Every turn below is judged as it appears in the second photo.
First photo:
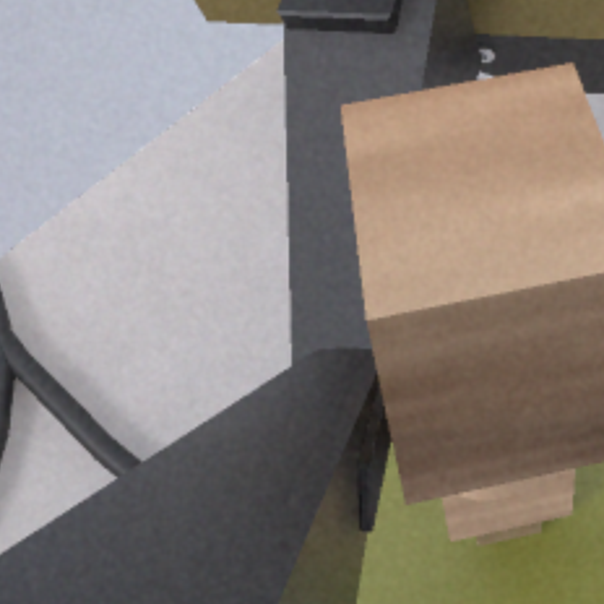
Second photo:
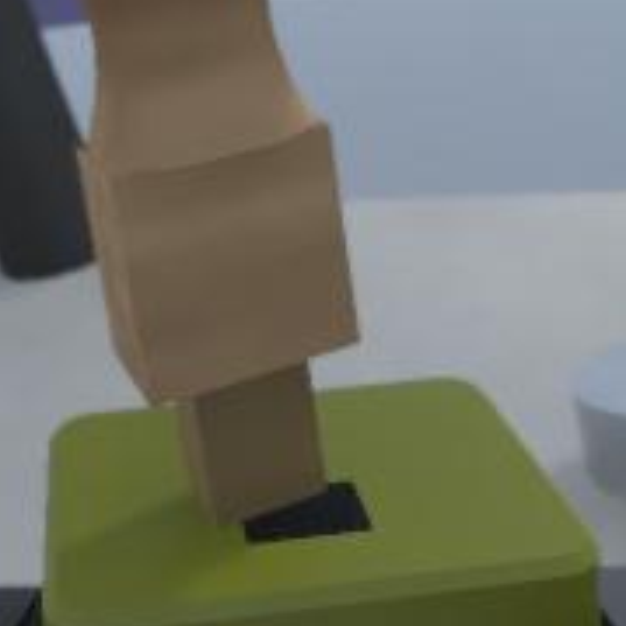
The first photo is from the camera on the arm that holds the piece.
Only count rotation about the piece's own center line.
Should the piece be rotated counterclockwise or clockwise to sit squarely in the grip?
clockwise
